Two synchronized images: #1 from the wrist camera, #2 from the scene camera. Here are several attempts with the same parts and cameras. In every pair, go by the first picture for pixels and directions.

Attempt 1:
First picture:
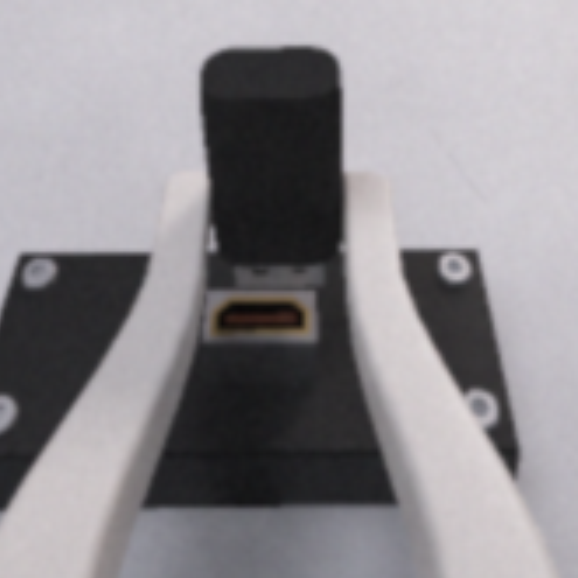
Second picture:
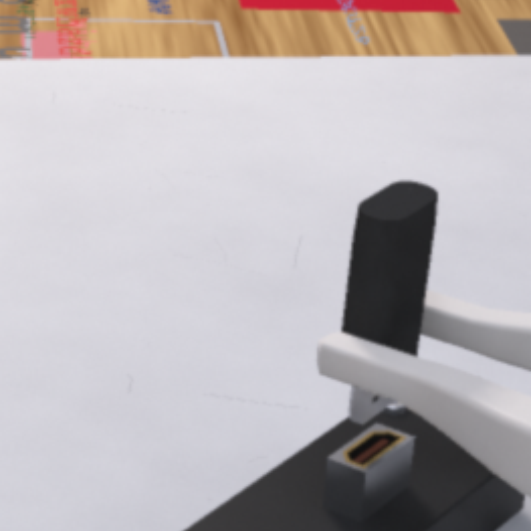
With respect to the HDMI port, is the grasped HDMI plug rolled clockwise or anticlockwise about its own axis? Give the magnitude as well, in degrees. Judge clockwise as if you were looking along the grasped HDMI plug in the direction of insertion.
0 degrees
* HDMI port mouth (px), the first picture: [260, 315]
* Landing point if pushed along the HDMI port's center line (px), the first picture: [281, 299]
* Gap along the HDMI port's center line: 6 mm

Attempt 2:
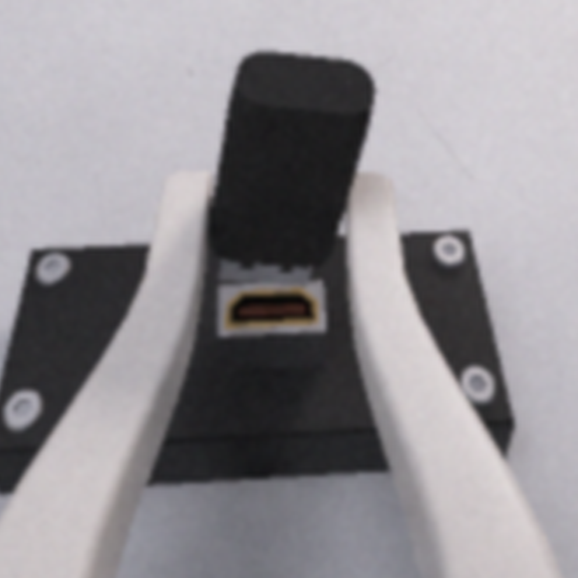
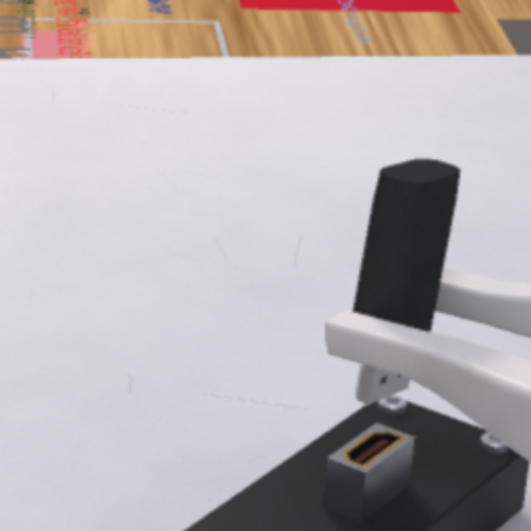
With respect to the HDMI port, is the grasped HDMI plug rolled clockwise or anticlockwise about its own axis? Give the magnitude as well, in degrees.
3 degrees clockwise
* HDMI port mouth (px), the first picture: [271, 307]
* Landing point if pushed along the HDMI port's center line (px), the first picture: [264, 313]
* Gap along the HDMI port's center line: 13 mm

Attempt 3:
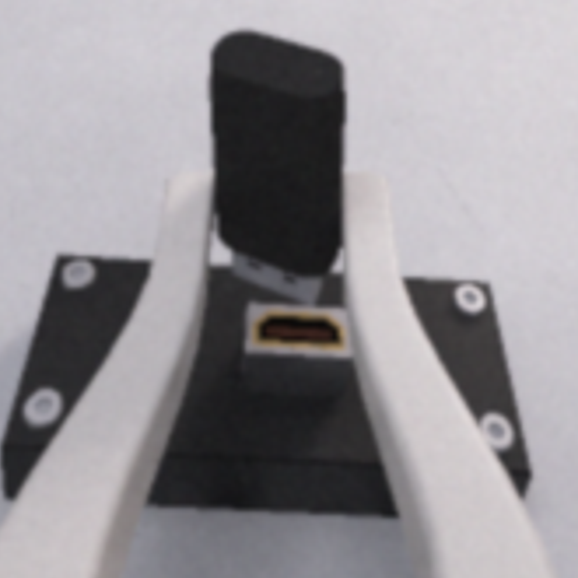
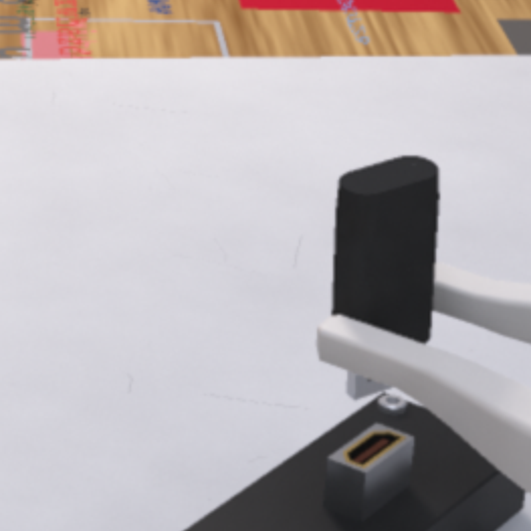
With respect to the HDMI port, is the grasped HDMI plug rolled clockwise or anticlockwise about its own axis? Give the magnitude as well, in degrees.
23 degrees clockwise
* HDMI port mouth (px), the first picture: [299, 329]
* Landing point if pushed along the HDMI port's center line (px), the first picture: [268, 344]
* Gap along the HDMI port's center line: 17 mm

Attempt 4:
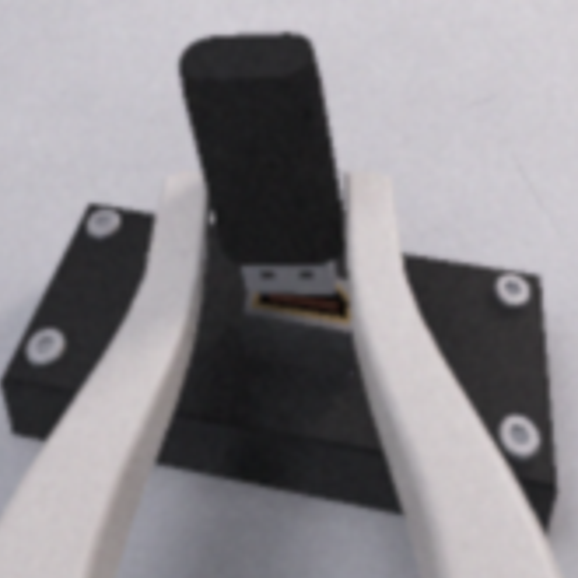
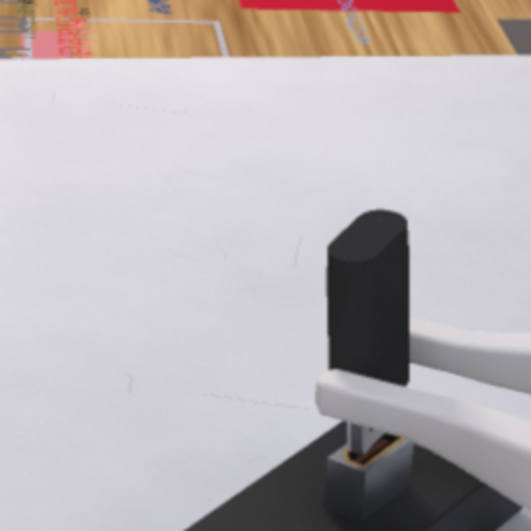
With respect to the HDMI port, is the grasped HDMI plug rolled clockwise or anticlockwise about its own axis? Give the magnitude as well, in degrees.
3 degrees anticlockwise
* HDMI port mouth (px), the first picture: [304, 297]
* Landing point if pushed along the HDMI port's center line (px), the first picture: [293, 297]
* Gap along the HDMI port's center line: 4 mm

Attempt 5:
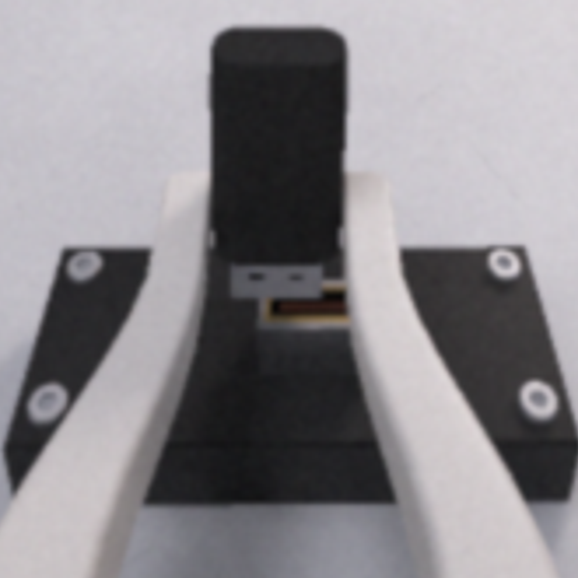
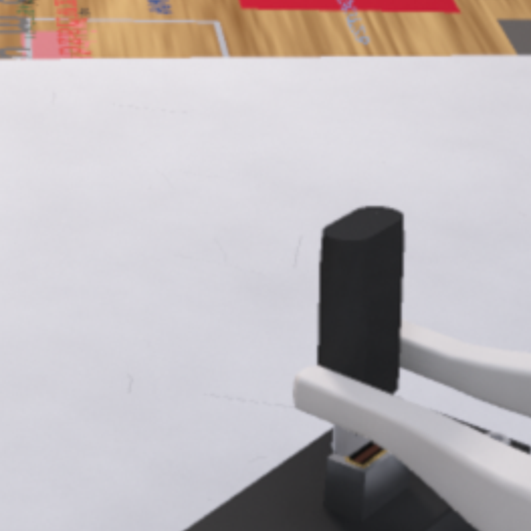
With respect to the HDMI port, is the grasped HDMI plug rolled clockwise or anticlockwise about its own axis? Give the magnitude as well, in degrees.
0 degrees
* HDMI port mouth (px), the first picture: [315, 303]
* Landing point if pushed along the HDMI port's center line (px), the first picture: [276, 303]
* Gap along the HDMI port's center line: 4 mm

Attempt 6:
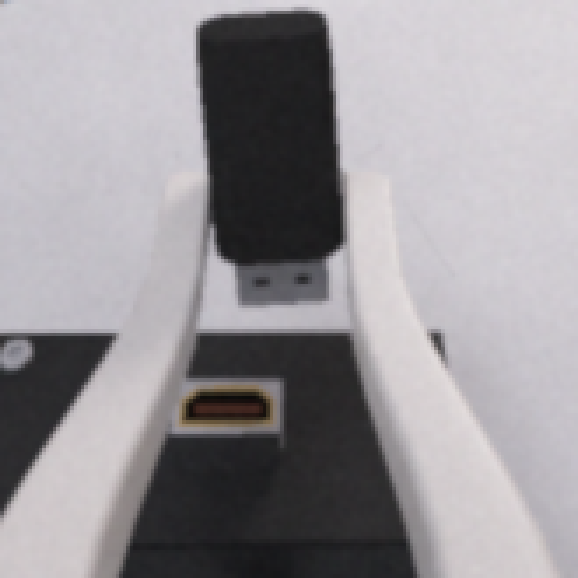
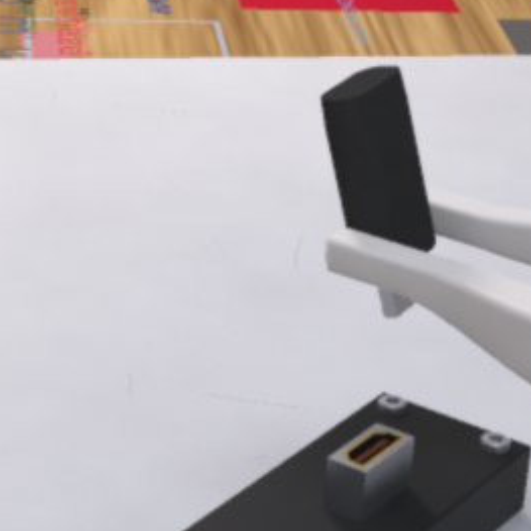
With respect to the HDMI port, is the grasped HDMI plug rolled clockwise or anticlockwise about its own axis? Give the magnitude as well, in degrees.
0 degrees
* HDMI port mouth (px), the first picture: [227, 406]
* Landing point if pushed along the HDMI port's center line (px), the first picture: [284, 398]
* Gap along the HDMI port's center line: 27 mm
